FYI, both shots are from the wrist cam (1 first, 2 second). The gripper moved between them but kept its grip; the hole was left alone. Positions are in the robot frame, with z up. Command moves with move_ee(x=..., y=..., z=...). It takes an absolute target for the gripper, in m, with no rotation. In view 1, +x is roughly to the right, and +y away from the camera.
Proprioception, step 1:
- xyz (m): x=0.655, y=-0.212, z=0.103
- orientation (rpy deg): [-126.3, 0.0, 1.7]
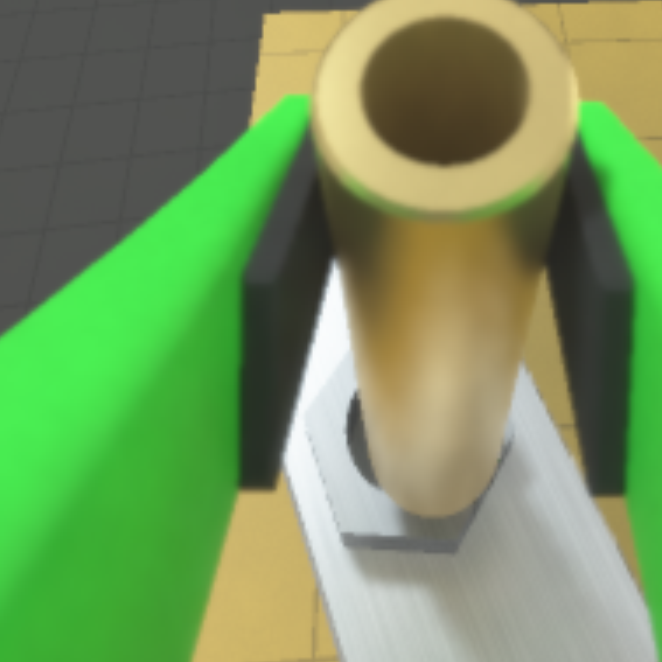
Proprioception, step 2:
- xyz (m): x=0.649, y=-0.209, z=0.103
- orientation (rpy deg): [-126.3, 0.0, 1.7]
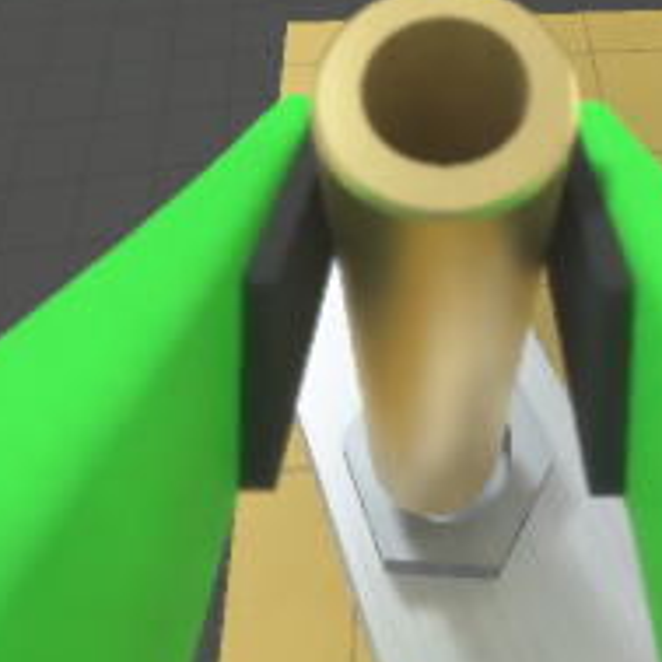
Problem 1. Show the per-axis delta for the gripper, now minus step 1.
x=-0.006, y=0.003, z=0.000
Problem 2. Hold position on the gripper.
move_ee(x=0.649, y=-0.209, z=0.103)
